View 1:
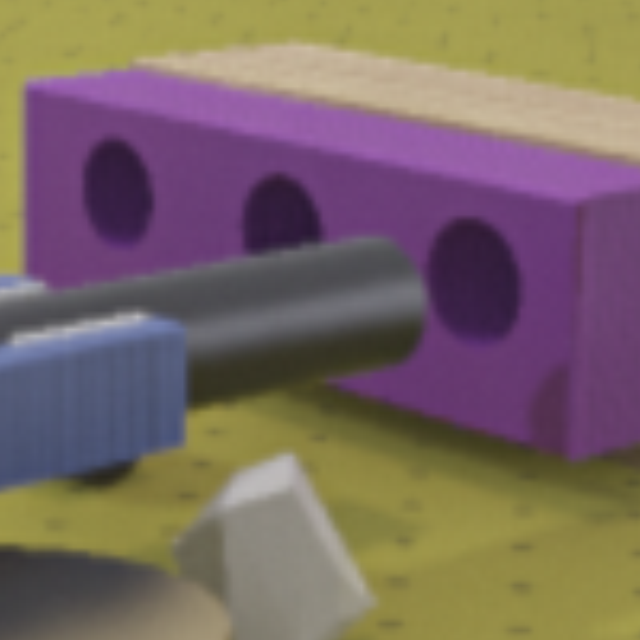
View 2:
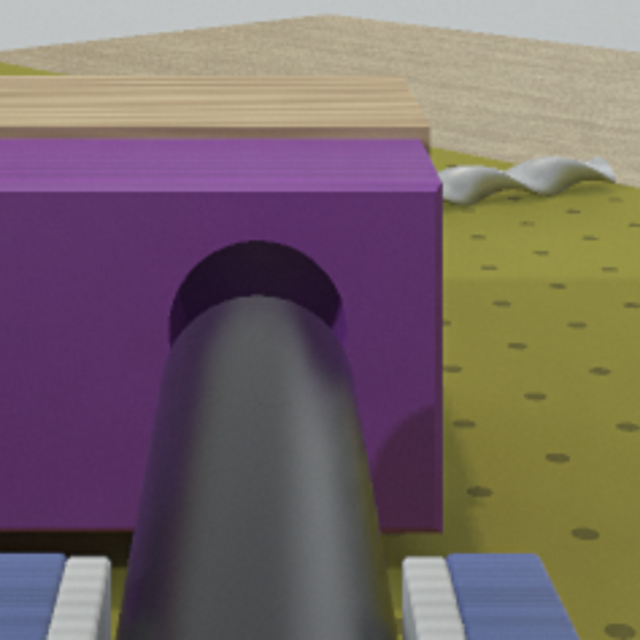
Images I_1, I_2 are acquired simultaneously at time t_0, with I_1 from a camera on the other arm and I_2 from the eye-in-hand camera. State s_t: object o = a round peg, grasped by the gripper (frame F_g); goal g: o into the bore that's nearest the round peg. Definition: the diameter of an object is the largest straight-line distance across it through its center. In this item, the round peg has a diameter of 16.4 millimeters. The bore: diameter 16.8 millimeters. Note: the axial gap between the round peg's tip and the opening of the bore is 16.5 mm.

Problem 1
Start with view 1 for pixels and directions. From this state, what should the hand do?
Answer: It's lined up and straight, so push it straight in.
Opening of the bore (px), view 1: (473,282)
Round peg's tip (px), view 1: (379,302)
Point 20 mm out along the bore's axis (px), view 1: (358,305)
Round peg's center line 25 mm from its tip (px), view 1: (223,333)
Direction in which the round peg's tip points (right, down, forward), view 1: [0.75, -0.13, 0.65]
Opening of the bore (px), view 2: (257,329)
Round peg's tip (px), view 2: (257,393)
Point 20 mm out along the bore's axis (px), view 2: (257,407)
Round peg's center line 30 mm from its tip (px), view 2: (257,560)
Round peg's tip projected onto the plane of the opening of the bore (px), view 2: (257,330)
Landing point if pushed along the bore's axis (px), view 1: (473,283)
